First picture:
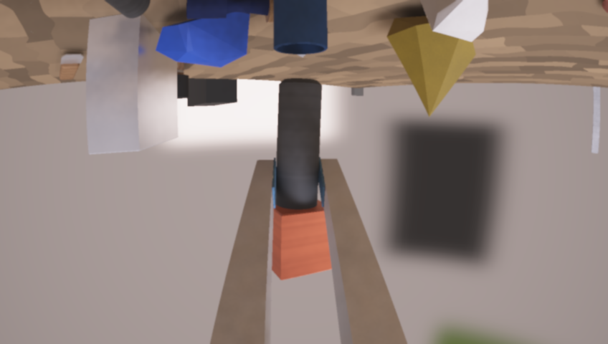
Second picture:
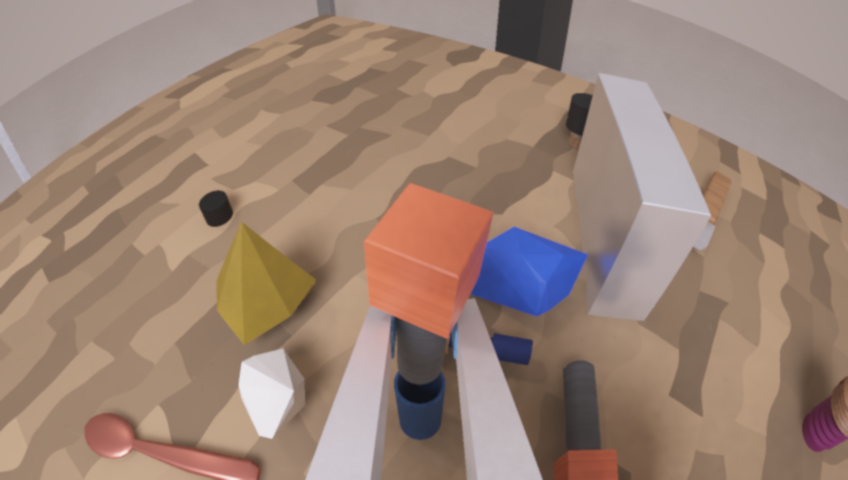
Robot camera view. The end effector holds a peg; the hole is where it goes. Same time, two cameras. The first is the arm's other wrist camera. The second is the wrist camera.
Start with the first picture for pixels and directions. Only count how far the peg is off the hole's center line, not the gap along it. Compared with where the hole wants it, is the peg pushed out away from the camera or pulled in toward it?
Pushed out
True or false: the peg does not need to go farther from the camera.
True
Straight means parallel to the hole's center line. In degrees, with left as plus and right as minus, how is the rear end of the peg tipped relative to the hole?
+3°
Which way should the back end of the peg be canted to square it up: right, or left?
It should be canted right.
